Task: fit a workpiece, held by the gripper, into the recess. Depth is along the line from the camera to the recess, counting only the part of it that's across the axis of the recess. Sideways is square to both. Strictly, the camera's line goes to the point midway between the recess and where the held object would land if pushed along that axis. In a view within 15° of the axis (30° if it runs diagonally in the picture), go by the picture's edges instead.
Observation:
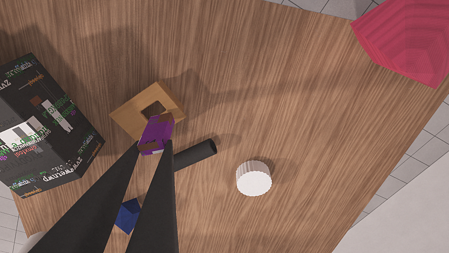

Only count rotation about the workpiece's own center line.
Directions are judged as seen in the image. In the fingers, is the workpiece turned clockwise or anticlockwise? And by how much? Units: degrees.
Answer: anticlockwise, 12°
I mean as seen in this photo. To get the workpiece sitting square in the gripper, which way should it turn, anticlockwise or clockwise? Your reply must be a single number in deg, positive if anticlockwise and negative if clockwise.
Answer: -12
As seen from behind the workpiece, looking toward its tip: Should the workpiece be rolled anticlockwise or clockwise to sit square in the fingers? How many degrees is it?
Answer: clockwise, 12°
